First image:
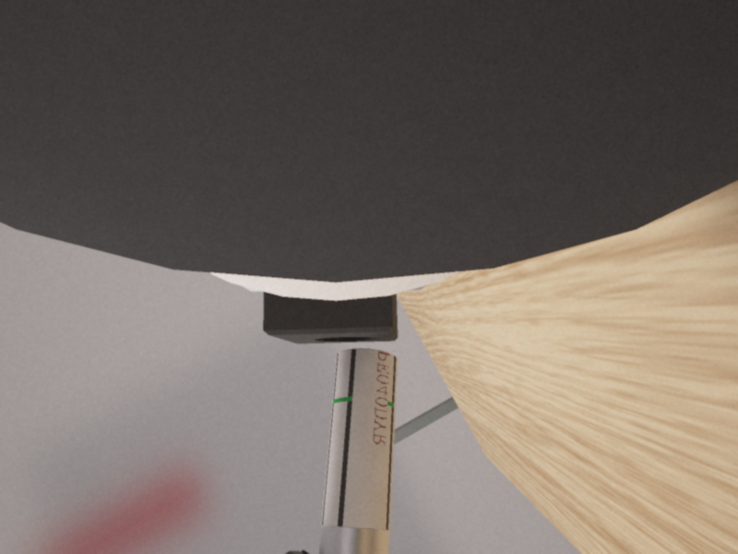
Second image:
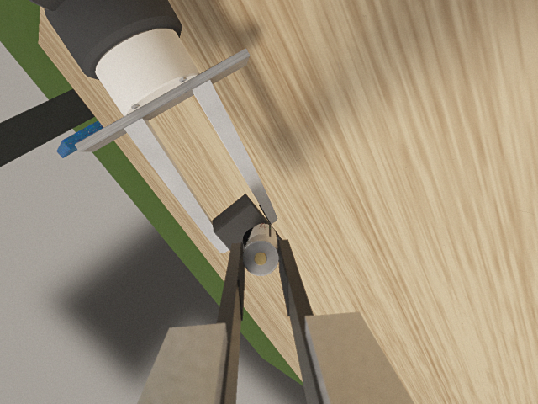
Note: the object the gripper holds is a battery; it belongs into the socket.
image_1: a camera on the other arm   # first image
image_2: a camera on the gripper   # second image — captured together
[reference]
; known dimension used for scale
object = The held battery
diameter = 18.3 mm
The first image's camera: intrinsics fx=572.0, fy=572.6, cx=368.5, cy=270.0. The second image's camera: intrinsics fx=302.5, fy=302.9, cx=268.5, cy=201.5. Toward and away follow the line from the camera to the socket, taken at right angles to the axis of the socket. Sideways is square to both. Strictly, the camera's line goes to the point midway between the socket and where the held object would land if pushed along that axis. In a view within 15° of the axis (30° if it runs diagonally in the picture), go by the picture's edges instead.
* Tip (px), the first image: (367, 356)
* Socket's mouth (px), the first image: (347, 339)
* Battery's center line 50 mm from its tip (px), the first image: (354, 540)
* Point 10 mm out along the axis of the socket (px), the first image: (347, 372)
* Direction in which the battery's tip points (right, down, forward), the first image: [0.06, -0.90, 0.42]
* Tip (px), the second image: (263, 236)
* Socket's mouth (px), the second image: (255, 239)
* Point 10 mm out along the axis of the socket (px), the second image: (258, 244)
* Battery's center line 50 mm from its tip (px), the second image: (261, 251)
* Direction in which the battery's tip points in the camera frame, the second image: [0.00, -0.06, 1.00]
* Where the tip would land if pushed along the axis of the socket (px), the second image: (261, 233)
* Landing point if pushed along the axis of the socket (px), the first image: (366, 338)

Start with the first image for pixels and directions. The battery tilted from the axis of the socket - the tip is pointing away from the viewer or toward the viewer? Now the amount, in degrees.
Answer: Away, 14.2°

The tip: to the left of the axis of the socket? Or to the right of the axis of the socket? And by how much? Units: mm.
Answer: Right, 6.0 mm

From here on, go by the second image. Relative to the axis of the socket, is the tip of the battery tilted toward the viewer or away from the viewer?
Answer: Away

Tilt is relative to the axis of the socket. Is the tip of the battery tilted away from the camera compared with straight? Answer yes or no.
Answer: yes
